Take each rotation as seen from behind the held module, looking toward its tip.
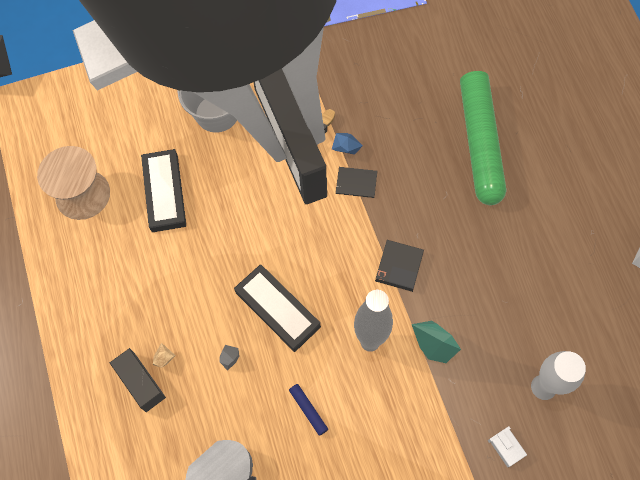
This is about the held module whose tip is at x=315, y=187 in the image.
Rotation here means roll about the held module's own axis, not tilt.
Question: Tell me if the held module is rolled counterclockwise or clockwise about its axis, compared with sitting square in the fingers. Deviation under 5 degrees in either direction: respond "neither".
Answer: Counterclockwise
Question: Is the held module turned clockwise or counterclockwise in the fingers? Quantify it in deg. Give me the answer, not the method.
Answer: Counterclockwise, 10 degrees
